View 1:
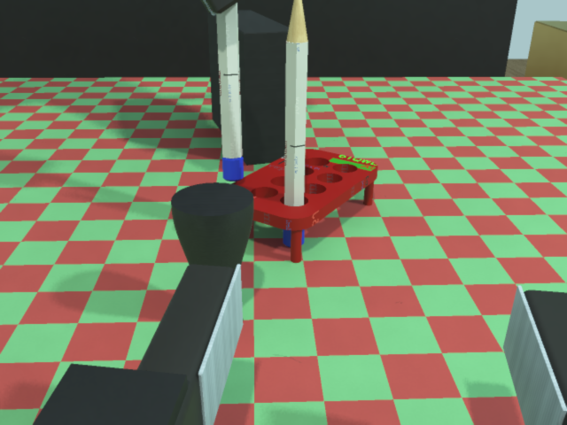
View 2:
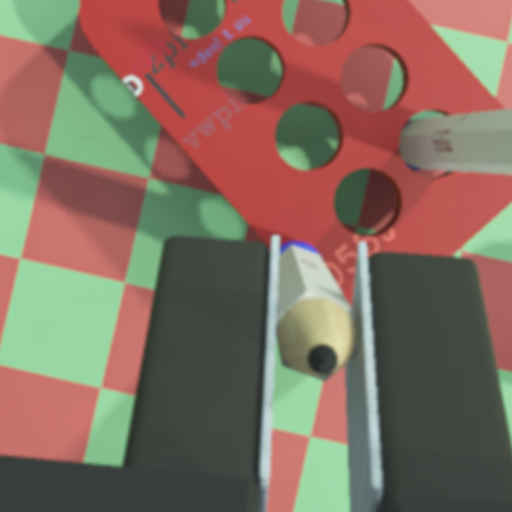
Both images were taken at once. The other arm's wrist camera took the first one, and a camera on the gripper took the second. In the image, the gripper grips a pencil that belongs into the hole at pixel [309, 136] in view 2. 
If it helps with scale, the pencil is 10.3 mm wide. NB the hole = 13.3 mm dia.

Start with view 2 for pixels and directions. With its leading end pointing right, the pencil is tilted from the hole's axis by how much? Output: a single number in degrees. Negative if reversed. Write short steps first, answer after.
Leading end at [295, 267]
50 mm back along its center line: [303, 294]
If it were straight, that would be at [341, 299]
The difference has a component of 37.7 px left
At about 6.67 px/mm, that's 37.7 / 6.67 = 5.7 mm
Its back end leans asin(5.7 / 50) = 7° that way, so its leading end points right
Answer: 7
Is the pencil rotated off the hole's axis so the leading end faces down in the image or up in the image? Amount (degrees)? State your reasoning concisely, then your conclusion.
Leading end at [295, 267]
50 mm back along its center line: [303, 294]
If it were straight, that would be at [341, 299]
The difference has a component of 4.3 px up in the image
At about 6.7 px/mm, that's 4.3 / 6.7 = 0.6 mm
Its back end leans asin(0.6 / 50) = 1° that way, so its leading end points down in the image
Answer: 1° down
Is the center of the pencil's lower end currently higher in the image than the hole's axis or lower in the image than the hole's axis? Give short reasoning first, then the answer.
Leading end at [295, 267], hole at [309, 136]
Gap along the axis ≈ 2.4 mm
Pushed straight in, it lands at [293, 266]
Its miss has a component of 130.6 px down in the image
Scale that way ≈ 5.2 px/mm
Offset = 130.6 / 5.2 = 25.1 mm
Answer: Lower
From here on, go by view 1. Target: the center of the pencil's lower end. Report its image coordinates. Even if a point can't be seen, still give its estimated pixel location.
[233, 179]
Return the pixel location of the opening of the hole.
[283, 181]
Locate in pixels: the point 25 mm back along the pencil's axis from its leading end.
[231, 129]
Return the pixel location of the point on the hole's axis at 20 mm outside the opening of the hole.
[284, 143]
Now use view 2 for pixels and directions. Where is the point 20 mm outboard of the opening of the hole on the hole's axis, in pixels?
[326, 134]
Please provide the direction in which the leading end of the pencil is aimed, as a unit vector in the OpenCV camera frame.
[0.11, 0.05, 0.99]
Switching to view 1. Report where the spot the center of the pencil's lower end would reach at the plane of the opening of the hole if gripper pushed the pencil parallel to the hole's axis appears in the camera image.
[233, 183]
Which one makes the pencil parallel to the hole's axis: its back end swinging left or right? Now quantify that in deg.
1° right
